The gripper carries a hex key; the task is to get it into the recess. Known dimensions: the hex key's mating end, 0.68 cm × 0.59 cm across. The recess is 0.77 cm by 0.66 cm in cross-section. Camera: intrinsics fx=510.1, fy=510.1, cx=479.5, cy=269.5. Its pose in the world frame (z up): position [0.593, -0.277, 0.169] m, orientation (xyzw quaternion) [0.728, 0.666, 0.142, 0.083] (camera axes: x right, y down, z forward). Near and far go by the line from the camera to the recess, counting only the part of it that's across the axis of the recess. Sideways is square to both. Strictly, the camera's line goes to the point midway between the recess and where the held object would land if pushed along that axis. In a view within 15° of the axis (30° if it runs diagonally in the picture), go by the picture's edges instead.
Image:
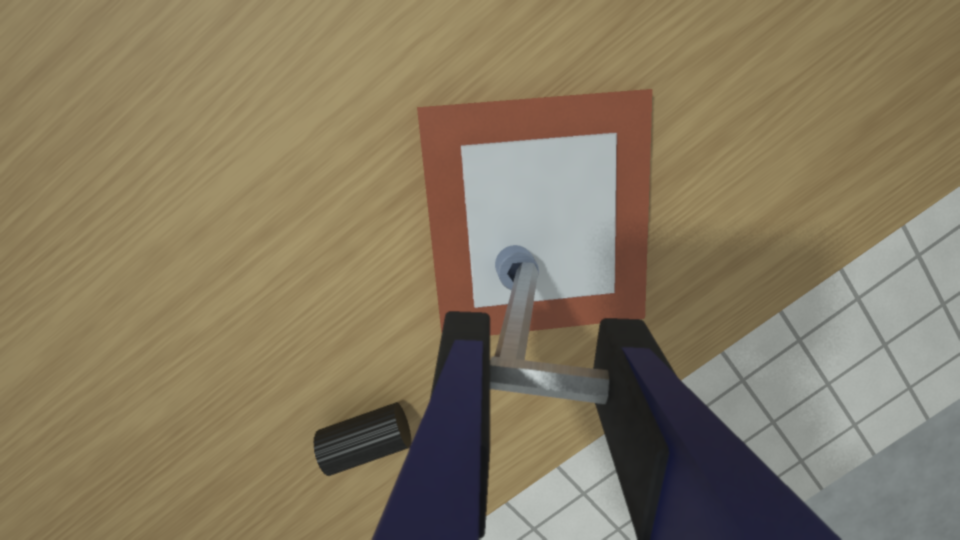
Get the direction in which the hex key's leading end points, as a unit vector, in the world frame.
[-0.04, 0.26, -0.96]
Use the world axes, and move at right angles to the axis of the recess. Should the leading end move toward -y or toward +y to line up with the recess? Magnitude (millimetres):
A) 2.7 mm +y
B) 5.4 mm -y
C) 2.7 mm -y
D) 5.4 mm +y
C
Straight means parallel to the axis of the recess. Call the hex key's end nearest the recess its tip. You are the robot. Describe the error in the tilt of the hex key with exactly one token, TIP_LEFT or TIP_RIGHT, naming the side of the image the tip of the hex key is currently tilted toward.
TIP_RIGHT
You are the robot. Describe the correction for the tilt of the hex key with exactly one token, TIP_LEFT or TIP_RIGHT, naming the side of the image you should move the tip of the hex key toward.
TIP_LEFT
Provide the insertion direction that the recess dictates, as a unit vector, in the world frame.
[0.00, 0.00, -1.00]
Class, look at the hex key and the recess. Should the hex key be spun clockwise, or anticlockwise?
anticlockwise
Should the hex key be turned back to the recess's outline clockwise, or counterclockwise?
counterclockwise
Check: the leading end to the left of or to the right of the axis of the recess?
Right
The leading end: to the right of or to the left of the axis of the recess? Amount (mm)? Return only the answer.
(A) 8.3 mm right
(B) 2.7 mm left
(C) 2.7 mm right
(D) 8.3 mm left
C
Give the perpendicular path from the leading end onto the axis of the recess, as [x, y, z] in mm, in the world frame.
[0.6, -2.7, 0.0]
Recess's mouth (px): (518, 272)
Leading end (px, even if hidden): (527, 270)
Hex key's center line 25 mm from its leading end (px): (520, 304)
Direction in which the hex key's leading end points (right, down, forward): [0.16, -0.37, 0.92]
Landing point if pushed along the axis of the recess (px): (527, 269)
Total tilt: 15°
